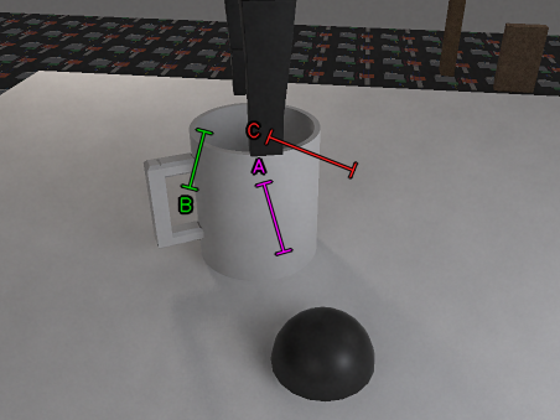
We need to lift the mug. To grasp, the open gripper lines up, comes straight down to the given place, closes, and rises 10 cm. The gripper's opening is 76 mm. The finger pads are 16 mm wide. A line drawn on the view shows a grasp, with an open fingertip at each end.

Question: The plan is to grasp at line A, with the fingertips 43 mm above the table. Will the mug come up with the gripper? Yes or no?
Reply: Yes
